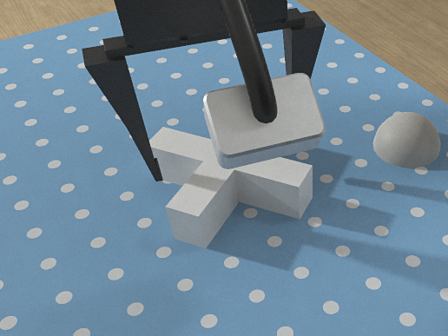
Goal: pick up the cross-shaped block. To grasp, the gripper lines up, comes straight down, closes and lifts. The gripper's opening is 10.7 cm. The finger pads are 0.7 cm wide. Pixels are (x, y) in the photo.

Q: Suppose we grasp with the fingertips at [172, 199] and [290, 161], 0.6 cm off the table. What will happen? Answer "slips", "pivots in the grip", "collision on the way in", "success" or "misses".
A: success
